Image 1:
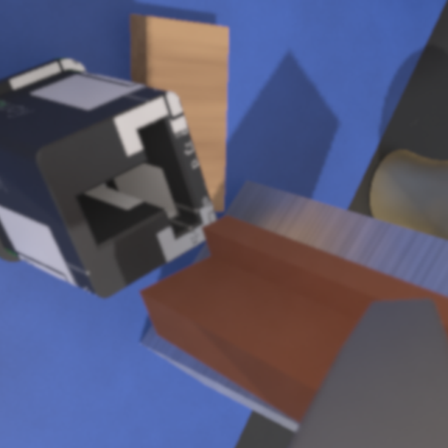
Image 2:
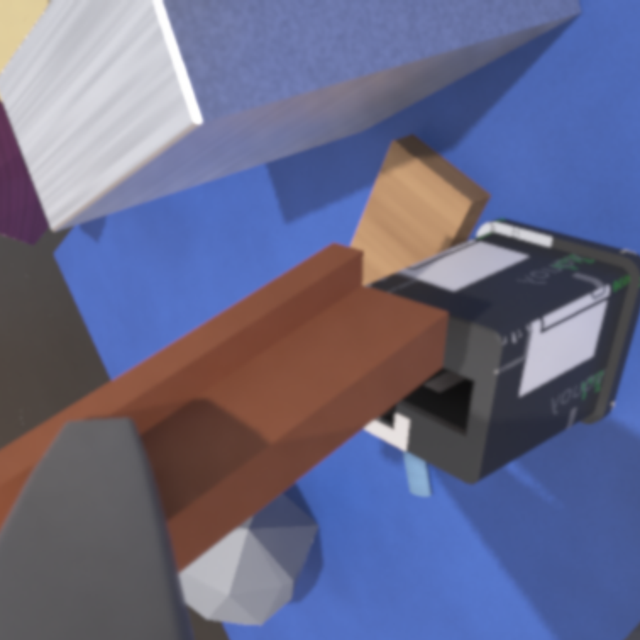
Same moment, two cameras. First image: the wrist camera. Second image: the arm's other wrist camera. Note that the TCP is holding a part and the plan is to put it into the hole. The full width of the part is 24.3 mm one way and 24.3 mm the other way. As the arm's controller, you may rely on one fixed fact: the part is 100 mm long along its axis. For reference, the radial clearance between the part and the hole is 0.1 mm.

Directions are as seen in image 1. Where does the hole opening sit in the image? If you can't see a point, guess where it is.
x=138, y=196

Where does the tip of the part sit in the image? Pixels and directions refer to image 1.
x=194, y=286

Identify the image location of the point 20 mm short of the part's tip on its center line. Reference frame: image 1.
x=244, y=311

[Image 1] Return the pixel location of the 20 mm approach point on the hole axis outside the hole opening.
x=198, y=218

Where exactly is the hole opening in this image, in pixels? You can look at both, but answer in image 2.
x=417, y=384

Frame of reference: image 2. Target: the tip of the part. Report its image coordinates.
x=390, y=317

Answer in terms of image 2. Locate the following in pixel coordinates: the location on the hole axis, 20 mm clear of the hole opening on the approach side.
x=345, y=421

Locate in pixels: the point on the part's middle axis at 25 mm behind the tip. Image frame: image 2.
x=301, y=380

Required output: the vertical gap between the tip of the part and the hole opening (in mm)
10.8

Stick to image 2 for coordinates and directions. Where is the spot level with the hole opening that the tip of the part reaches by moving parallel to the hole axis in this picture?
x=430, y=298

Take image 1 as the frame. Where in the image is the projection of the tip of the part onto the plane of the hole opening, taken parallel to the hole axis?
x=164, y=273

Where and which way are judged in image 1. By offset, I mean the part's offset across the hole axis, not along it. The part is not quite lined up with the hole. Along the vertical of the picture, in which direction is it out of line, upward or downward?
Downward

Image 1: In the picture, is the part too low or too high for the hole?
It's too low in the picture.

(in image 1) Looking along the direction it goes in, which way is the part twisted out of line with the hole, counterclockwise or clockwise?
It's twisted 2° clockwise out of line.

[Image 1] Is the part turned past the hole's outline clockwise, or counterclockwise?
clockwise

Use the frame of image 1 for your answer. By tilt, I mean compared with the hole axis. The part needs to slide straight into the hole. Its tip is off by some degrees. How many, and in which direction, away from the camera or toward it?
9 degrees, away from the camera.

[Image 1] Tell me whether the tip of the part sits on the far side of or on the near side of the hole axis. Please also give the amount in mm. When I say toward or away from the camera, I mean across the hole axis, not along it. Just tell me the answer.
13.0 mm to the far side

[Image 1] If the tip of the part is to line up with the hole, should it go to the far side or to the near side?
near side

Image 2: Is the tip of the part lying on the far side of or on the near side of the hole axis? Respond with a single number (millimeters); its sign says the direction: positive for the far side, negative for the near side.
-12.6
